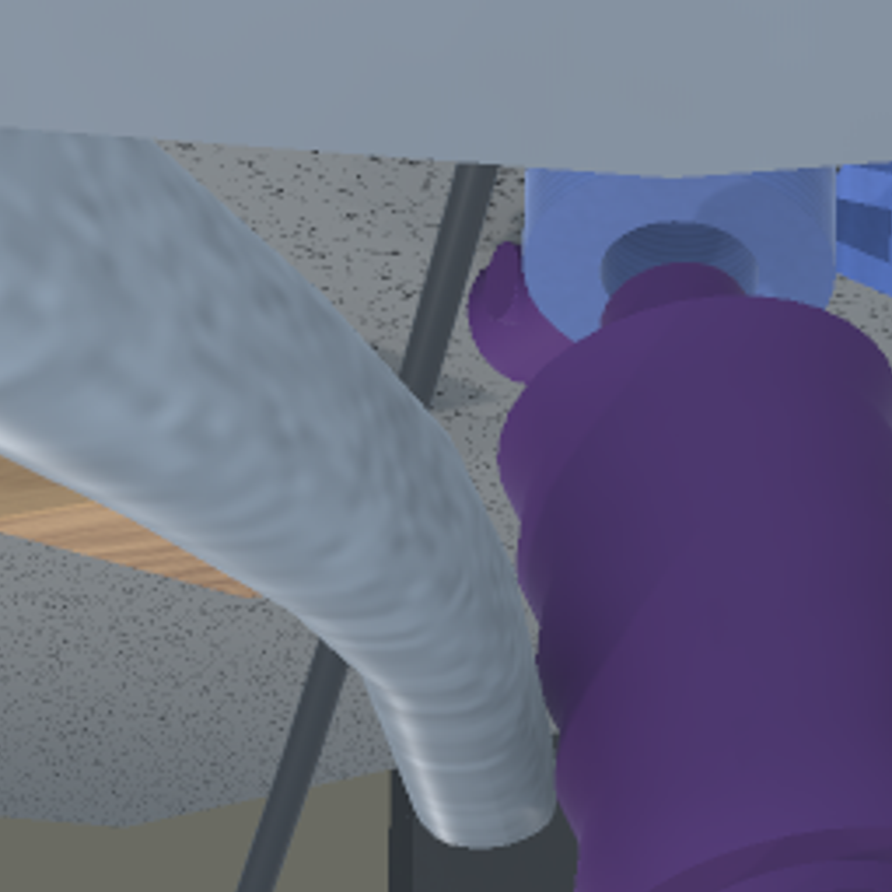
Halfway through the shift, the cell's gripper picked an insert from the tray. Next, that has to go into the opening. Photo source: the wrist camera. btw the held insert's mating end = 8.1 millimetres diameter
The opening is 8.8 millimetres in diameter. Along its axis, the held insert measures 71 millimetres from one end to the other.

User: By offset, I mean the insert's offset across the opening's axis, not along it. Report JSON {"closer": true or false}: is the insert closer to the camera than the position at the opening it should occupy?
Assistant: {"closer": true}
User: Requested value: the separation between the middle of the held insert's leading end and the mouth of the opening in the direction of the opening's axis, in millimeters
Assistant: 4.9
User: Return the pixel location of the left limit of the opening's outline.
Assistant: (600, 273)
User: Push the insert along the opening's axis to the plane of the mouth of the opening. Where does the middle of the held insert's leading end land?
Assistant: (674, 235)
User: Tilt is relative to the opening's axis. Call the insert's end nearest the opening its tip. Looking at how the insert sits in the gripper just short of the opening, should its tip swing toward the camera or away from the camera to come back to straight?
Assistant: Its tip should swing 4° toward the camera.
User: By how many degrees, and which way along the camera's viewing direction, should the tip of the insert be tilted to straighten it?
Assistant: 4° toward the camera
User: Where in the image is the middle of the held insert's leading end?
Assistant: (673, 314)
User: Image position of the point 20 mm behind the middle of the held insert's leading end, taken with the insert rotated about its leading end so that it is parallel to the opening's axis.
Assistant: (669, 657)
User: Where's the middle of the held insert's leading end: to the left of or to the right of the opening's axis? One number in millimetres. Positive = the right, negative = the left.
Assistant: -0.3
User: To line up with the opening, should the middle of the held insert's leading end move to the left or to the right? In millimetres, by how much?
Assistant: 0.3 mm right
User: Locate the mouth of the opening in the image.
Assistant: (679, 275)
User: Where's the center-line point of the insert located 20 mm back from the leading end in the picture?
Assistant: (741, 638)
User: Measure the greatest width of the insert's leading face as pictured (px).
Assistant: 145
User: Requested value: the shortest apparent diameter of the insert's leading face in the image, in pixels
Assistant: 99
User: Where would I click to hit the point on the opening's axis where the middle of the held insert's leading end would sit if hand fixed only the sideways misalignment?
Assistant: (679, 353)
